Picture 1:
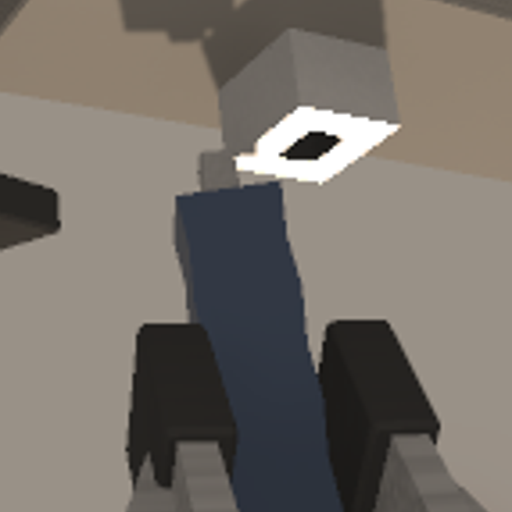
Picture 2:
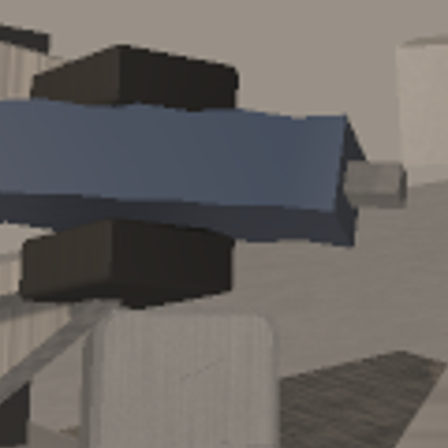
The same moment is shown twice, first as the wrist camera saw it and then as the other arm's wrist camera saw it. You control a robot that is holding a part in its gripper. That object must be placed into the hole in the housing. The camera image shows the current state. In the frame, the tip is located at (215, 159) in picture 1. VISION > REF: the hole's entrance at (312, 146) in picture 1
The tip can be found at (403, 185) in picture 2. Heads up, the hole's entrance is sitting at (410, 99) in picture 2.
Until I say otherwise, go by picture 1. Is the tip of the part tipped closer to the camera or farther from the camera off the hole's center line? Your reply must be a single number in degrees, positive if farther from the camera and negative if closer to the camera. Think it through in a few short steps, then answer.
If it were straight, the part would be seen about 65° from end-on
It's seen about 68° from end-on
Its back end leans 68 - 65 = 3° farther from the camera, so its tip points closer to the camera
Answer: -3
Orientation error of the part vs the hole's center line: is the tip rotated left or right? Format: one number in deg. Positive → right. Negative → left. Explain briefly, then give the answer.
Tip at (215, 159)
30 mm back along its center line: (273, 487)
If it were straight, that would be at (243, 487)
The difference has a component of 28.7 px right
At about 12.0 px/mm, that's 28.7 / 12.0 = 2.4 mm
Its back end leans asin(2.4 / 30) = 5° that way, so its tip points left
Answer: -5
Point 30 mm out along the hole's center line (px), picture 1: (349, 474)
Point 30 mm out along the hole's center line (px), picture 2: (100, 113)
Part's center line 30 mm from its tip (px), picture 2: (84, 167)
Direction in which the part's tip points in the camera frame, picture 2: [1.00, 0.05, -0.08]
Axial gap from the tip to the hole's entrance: 0.3 mm
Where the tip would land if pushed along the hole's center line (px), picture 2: (406, 185)
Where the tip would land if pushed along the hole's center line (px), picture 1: (214, 156)
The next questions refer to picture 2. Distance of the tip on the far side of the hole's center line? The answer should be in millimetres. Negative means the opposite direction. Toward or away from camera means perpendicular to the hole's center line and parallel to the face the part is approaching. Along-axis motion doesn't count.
-3.8
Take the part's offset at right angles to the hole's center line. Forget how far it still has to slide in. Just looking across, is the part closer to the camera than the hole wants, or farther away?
closer
